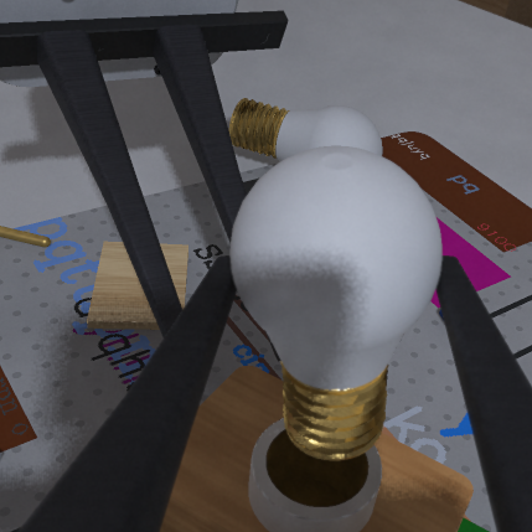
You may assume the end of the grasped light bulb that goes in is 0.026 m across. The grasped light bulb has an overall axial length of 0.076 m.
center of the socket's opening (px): (317, 462)
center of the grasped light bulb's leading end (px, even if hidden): (334, 422)
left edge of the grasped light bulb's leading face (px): (289, 417)
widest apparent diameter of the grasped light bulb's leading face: 92 px
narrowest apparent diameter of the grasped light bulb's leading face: 71 px
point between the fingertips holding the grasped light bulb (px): (337, 264)
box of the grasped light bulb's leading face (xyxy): [288, 388, 380, 459]
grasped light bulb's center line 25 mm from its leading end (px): (335, 352)
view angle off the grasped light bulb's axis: 40.5°
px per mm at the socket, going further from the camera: 3.1
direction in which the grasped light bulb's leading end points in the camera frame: [-0.02, 0.79, 0.61]
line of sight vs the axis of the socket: 37.6°
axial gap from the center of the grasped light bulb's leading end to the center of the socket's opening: 13 mm
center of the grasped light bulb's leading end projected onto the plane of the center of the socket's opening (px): (327, 454)

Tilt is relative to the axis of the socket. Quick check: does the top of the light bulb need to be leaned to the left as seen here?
No.

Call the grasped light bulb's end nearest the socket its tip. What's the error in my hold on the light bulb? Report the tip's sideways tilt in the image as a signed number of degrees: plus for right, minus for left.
7.1°

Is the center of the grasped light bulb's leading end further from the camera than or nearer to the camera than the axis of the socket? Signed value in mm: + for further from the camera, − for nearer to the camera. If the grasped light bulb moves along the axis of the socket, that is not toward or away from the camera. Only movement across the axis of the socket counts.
3
